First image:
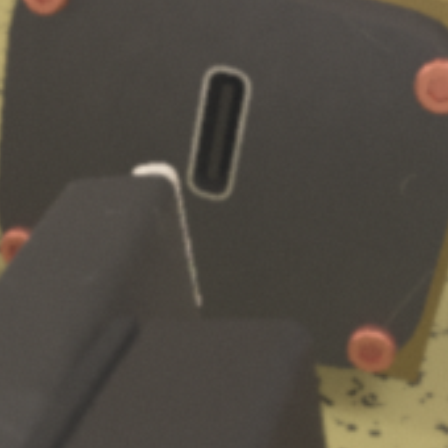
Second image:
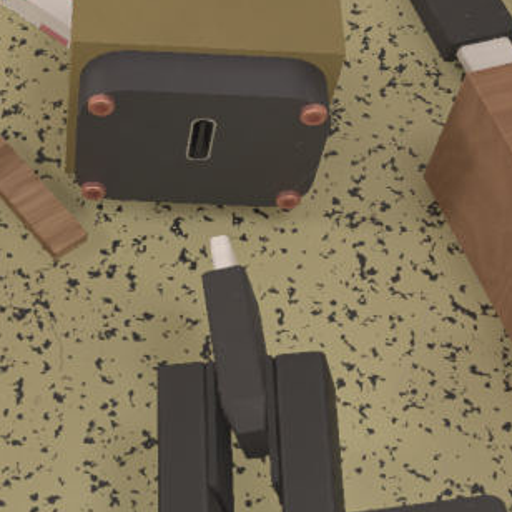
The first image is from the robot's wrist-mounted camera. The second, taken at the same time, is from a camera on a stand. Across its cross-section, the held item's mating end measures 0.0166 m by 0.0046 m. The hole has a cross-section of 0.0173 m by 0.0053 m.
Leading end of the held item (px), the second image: (224, 252)

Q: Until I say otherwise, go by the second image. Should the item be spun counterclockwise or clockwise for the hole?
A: Clockwise

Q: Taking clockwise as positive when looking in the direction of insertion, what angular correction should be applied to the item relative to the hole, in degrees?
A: 18°

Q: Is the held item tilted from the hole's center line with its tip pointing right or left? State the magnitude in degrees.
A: Left, 6°

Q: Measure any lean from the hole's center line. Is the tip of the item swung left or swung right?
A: It's swung left.
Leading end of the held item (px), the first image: (166, 241)
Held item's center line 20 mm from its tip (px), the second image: (236, 325)

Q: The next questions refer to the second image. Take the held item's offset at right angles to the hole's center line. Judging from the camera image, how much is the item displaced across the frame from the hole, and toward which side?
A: 5 mm toward the right

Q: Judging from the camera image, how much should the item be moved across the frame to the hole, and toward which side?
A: 5 mm toward the left
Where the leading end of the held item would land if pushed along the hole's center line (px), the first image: (254, 133)
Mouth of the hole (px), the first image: (218, 134)
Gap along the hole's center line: 34 mm
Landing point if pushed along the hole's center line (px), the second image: (219, 137)
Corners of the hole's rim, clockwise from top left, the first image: (210, 67), (249, 77), (226, 198), (189, 188)
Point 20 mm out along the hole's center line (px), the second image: (202, 205)
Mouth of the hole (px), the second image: (200, 140)

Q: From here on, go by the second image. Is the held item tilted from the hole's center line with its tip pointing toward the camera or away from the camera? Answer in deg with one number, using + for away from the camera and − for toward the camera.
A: -1
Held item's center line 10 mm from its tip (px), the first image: (142, 289)
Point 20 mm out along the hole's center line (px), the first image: (167, 190)

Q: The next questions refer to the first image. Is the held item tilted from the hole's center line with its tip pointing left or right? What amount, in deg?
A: Left, 6°

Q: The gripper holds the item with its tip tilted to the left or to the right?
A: The tip is tilted to the left.
